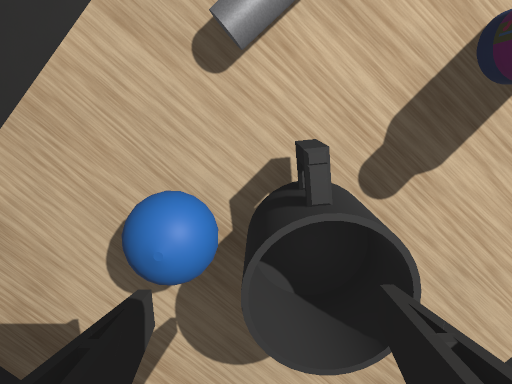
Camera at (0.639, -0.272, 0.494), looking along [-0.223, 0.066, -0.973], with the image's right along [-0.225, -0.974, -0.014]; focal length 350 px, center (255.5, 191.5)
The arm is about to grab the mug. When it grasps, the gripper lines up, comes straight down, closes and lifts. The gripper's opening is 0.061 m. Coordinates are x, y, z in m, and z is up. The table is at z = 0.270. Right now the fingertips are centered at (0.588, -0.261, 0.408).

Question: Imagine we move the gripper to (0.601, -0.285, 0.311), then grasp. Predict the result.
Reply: It's held firmly, and lifts cleanly.
